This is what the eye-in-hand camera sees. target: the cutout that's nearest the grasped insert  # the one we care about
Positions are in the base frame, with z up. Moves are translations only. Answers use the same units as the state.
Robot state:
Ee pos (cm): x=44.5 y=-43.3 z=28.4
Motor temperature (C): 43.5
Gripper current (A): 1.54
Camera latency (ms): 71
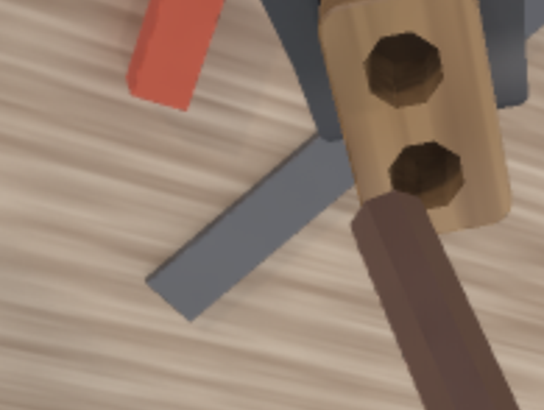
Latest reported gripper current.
1.54 A
